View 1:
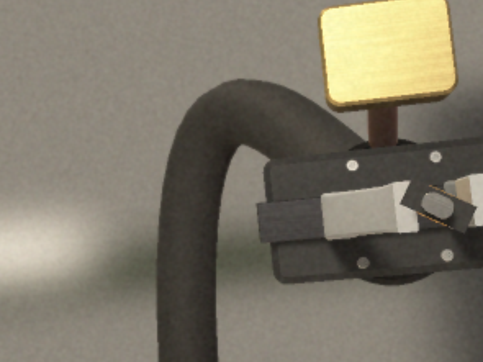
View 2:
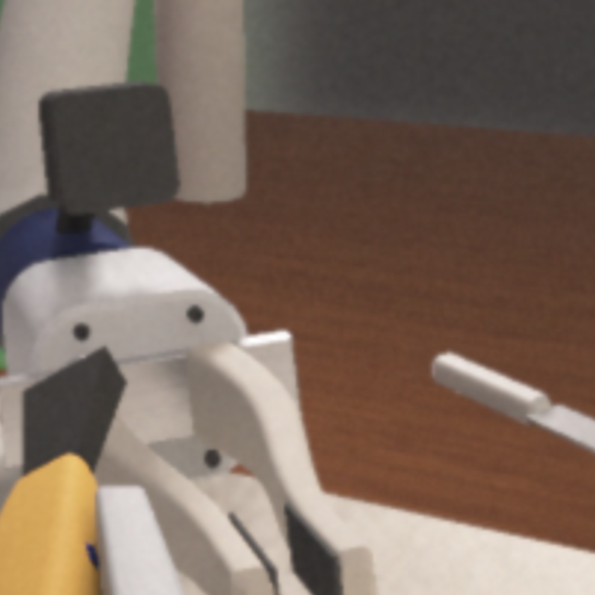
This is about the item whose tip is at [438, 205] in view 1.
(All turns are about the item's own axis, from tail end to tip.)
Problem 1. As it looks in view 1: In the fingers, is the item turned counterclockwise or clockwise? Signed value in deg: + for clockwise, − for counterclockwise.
30.9
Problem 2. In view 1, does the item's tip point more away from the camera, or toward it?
Toward
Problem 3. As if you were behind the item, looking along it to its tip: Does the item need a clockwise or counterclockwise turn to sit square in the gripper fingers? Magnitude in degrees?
Clockwise, 30.9°
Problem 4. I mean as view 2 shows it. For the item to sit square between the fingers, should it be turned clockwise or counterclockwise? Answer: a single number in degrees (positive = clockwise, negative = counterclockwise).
30.9
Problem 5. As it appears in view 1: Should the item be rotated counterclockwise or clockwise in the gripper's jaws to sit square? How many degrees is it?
Counterclockwise, 30.9°
